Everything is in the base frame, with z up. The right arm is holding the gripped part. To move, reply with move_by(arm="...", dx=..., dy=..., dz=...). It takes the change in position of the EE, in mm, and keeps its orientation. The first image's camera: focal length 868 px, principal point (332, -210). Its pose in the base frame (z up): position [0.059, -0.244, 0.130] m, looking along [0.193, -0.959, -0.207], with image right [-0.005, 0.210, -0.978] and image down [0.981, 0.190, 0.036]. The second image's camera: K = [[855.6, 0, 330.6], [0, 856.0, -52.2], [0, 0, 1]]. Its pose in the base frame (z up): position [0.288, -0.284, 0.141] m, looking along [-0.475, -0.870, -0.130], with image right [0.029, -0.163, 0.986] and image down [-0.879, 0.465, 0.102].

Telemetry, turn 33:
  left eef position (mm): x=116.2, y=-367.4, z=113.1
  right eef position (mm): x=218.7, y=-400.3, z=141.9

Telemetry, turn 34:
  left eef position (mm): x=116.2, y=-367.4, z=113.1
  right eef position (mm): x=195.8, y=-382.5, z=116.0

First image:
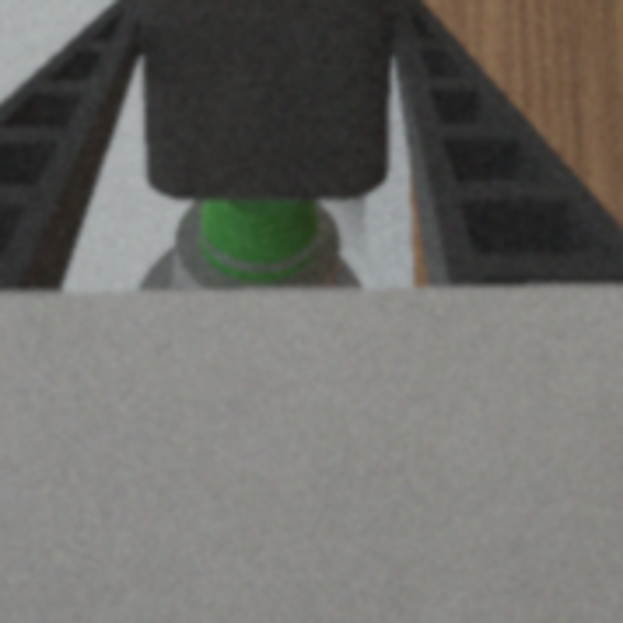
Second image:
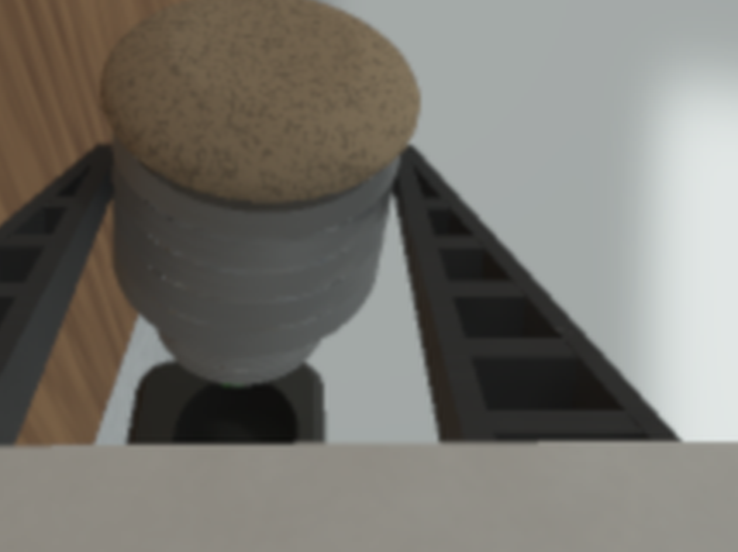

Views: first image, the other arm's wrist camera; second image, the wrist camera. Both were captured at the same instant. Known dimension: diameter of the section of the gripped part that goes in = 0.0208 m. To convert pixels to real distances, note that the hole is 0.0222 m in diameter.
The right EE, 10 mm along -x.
move_by(arm="right", dx=-10.0, dy=0.0, dz=0.0)
